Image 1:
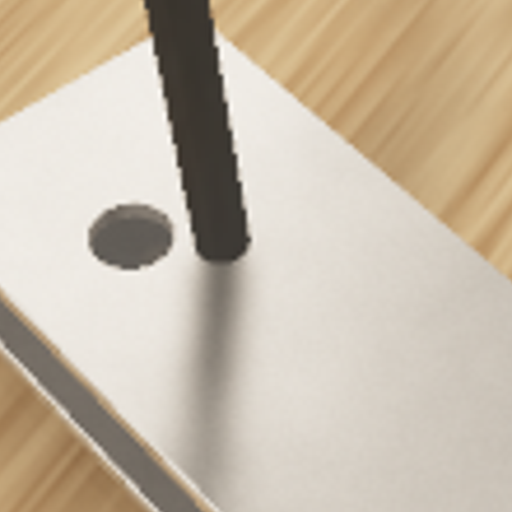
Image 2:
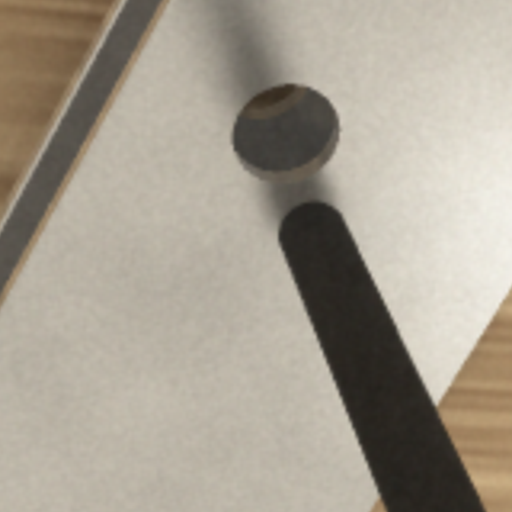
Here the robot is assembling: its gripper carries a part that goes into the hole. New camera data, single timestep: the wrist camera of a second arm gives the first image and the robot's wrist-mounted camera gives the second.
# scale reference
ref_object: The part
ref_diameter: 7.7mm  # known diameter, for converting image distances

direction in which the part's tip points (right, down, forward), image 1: [0.12, 0.64, 0.76]

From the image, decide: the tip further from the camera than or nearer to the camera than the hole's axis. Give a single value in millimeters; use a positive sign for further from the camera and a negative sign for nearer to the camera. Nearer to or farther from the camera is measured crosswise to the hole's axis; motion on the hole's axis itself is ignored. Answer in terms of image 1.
-2.9

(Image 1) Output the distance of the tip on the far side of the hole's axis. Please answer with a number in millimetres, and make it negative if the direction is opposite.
-2.9
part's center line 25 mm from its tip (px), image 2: (356, 332)
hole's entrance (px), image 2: (286, 134)
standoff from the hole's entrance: 0.5 mm
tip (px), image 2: (312, 233)
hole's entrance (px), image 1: (131, 236)
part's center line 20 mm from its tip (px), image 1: (202, 139)
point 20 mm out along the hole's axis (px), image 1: (120, 134)

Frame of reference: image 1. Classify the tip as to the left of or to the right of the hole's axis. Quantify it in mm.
12.3 mm right

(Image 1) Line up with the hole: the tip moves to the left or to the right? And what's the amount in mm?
12.3 mm left

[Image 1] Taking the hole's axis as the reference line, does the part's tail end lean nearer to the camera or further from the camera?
further

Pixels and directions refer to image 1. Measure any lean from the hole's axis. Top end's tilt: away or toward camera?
away
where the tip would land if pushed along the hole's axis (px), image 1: (222, 245)

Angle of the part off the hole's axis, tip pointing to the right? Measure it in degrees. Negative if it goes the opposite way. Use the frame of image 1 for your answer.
5

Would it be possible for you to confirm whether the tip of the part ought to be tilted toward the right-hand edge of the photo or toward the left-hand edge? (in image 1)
It ought to be tilted toward the left-hand edge.
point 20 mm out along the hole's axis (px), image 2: (321, 221)
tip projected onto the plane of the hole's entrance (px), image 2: (311, 231)
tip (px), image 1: (222, 242)
